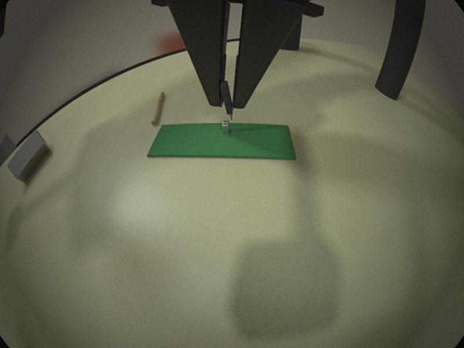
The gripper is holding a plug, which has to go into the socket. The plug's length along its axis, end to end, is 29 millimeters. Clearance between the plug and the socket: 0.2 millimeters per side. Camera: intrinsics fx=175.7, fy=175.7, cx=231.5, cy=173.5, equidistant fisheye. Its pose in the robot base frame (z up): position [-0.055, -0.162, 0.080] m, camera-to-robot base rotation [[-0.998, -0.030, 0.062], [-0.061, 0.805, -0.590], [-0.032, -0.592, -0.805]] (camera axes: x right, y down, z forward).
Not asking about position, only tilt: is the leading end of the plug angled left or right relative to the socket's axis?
right
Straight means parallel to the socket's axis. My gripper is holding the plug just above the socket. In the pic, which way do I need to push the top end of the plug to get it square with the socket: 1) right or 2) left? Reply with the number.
1
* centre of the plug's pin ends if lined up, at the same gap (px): [225, 121]
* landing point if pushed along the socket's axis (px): [231, 119]
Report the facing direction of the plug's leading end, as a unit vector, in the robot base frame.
[-0.11, -0.19, -0.98]
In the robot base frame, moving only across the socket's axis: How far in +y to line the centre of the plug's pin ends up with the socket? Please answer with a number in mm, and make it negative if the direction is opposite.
4.0
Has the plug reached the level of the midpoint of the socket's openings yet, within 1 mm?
yes
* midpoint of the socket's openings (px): [225, 122]
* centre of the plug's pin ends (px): [231, 118]
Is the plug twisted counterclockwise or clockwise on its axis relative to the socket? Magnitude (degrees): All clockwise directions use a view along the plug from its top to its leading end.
Unclear from this view: somewhere between 16° clockwise and 62° counterclockwise. I'd look again from closer, or from another side.
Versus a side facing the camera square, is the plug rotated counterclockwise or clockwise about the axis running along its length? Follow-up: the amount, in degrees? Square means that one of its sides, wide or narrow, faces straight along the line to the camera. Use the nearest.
Hard to tell from this view: probably between 81° clockwise and 4° clockwise. A closer look or another angle would help.
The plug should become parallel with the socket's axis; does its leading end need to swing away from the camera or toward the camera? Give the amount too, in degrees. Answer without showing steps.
toward, 11°
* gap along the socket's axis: 0.5 mm
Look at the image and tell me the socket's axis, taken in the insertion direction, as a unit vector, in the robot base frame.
[0.00, 0.00, -1.00]
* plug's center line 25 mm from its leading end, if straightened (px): [230, 84]
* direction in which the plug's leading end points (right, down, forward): [0.15, 0.42, 0.89]
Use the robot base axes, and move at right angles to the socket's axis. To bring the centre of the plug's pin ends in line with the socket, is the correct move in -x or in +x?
+x
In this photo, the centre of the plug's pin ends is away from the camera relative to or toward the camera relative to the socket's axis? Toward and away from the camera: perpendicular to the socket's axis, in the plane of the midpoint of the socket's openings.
away
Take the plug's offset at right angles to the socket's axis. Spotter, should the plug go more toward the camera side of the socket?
Yes
